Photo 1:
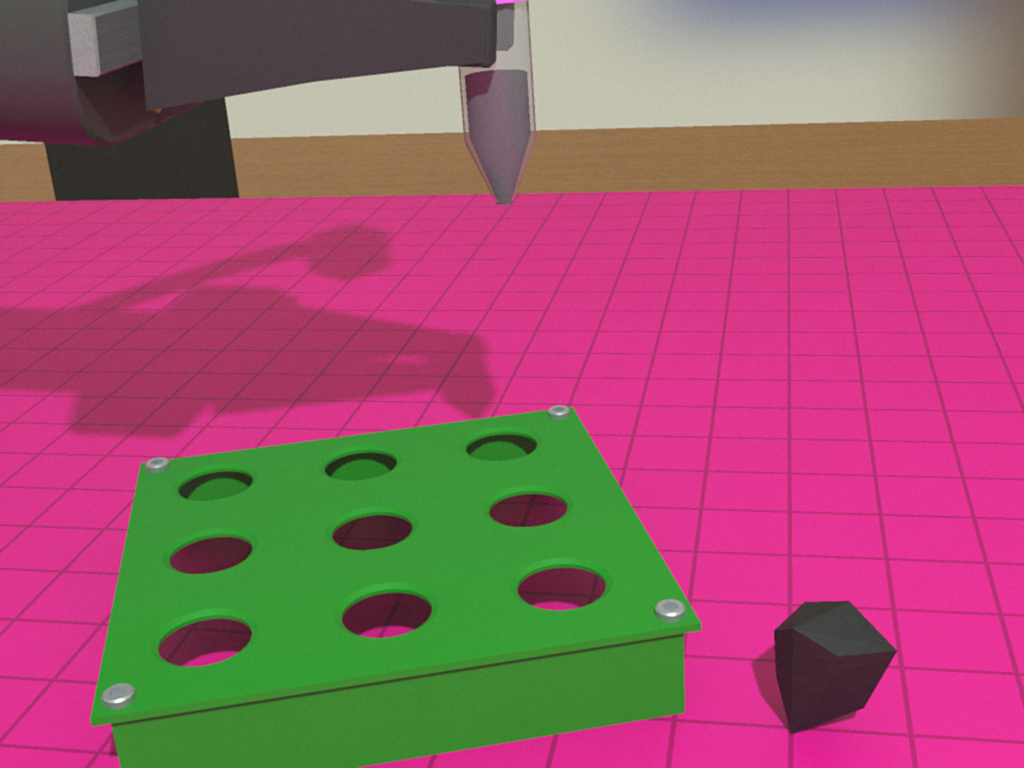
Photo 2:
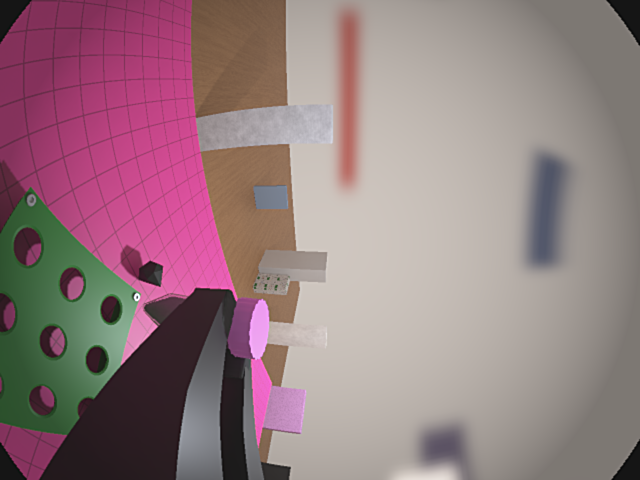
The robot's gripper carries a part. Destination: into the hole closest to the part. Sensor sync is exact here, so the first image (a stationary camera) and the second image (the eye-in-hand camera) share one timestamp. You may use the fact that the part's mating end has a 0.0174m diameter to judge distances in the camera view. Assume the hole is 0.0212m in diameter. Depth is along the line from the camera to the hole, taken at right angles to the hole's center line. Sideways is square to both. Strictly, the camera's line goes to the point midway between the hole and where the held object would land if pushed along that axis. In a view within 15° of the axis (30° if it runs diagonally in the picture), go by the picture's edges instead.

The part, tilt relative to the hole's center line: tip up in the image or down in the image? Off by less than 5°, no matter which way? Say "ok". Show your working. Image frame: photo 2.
Tip at (145, 307)
50 mm back along its center line: (245, 327)
If it were straight, that would be at (245, 327)
The difference has a component of 0.1 px down in the image
At about 2.74 px/mm, that's 0.1 / 2.74 = 0.0 mm
Its tail end leans asin(0.0 / 50) = 0° that way
Answer: ok

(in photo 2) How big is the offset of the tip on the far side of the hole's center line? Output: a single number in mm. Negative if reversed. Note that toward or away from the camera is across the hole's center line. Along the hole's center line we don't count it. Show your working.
Photo 2: tip at (145, 307), hole at (72, 283)
Photo 1: tip at (504, 202), hole at (527, 505)
Let g be the gap along the axis, d the offset away from photo 2's camera, and s the offset downward in photo 2
s ≈ 0.1 mm
In photo 2 it looks 35.7 mm out along the axis: 0.45 g + 0.89 d = 35.7
In photo 1 it looks 74.0 mm out along the axis: 0.89 g - 0.42 d - 0.17 s = 74.0
Solving: g = 82.4 mm, d = -1.6 mm
Answer: -1.6

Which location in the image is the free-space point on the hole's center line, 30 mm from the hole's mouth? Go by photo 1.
(521, 401)

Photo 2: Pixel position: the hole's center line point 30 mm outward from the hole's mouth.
(92, 291)

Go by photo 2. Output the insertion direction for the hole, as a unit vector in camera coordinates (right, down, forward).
[-1.00, -0.03, 0.07]

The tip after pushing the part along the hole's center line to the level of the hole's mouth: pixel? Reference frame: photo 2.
(70, 283)

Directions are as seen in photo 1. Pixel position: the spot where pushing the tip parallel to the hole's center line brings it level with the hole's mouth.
(524, 503)
